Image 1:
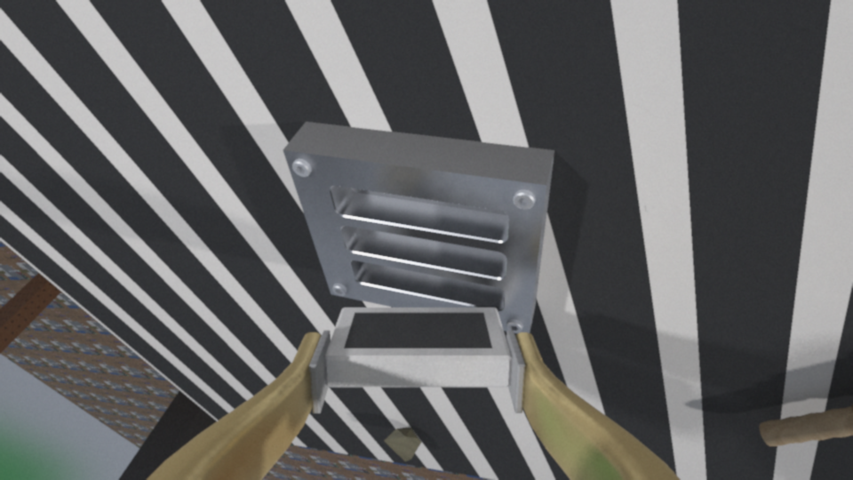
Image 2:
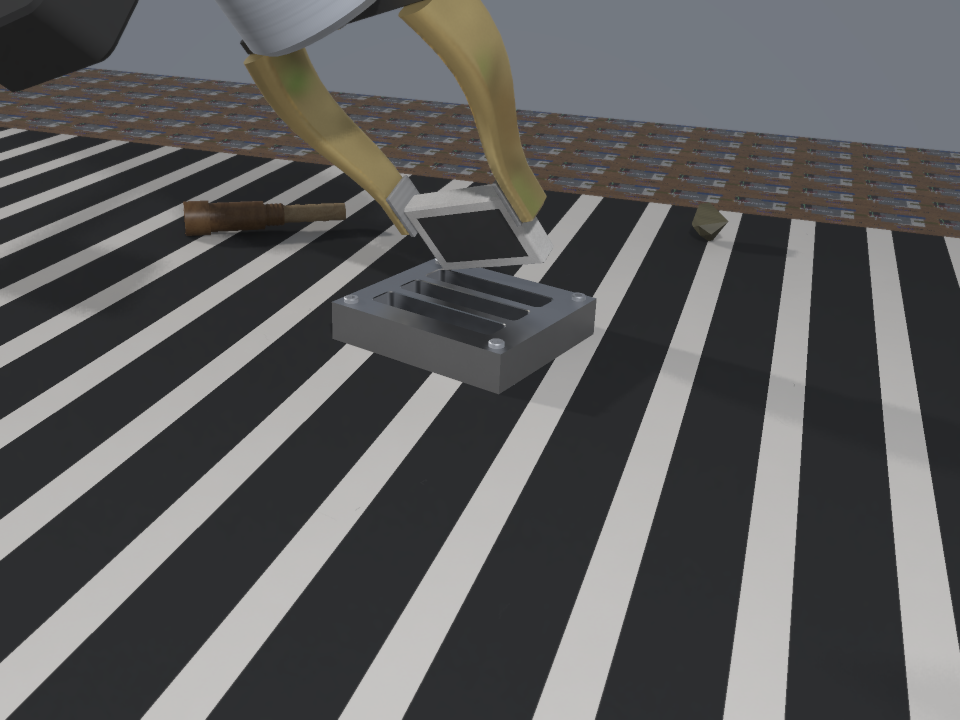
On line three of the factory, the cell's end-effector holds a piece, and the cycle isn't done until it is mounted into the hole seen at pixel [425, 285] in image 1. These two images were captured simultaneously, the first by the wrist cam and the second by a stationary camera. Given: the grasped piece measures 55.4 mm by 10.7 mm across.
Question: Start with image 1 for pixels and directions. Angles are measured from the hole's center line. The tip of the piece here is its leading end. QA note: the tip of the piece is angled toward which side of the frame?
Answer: Left
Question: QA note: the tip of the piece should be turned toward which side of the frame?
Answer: Right
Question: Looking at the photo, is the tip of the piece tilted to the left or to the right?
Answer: To the left.
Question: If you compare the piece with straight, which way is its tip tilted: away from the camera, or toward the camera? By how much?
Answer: Away from the camera, 33 degrees
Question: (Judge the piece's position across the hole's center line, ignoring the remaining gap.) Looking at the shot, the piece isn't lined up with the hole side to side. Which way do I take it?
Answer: Left
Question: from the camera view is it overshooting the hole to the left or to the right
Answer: to the right
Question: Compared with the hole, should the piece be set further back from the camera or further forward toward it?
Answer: Further forward
